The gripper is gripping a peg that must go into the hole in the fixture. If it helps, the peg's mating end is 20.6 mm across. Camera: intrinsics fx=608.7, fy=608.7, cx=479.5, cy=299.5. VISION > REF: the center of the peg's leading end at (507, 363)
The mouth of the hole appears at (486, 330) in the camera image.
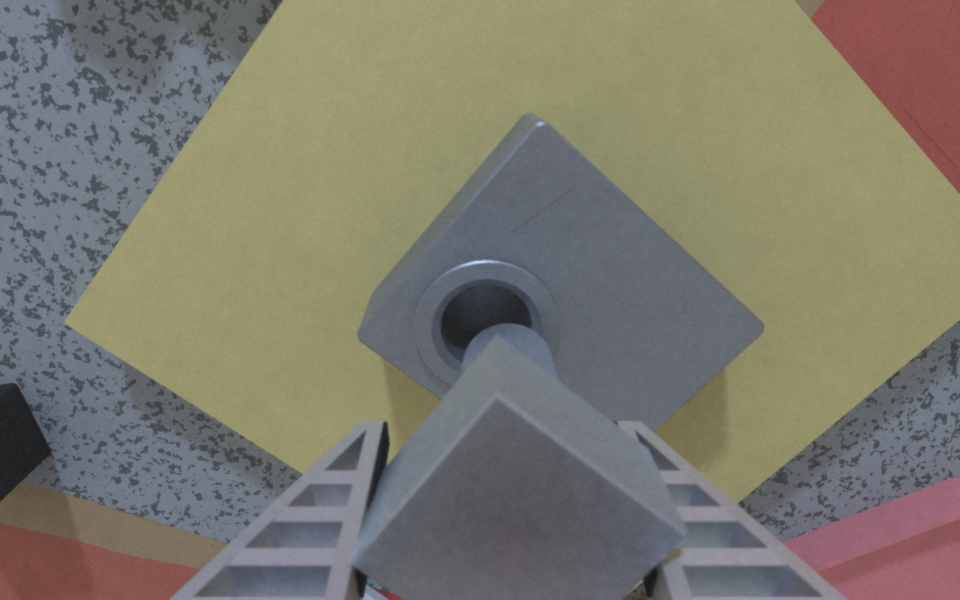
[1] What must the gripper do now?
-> Tilt the peg's tail end 3 degrees right and 7 degrees to the far side, pivoting on its tip. Shift the peg 0.39 cm left and 0.66 cm to the near side. Then guide it straight in.

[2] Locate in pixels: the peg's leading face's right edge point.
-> (543, 359)

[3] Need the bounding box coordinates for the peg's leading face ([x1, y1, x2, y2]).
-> [472, 329, 543, 396]

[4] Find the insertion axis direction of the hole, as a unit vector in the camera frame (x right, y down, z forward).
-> [-0.03, -0.36, 0.93]

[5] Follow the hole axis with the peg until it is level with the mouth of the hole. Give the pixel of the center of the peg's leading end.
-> (506, 353)

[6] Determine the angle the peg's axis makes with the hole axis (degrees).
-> 7
